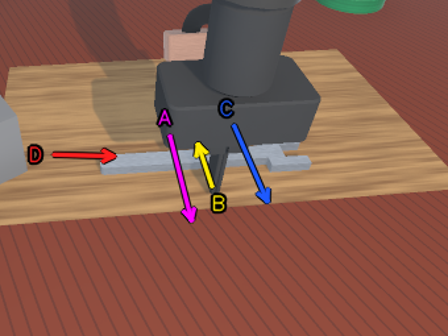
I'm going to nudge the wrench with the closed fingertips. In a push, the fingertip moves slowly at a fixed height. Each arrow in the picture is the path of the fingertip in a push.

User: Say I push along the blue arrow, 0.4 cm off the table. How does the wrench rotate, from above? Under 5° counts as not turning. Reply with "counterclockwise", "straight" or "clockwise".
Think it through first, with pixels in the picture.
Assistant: The push goes from (234, 125) to (267, 201).
In the picture, it goes mostly down.
The center of mass is at (212, 158).
The push's line passes right of the center of mass.
Pushing down, right of the center of mass, turns it clockwise.
Answer: clockwise
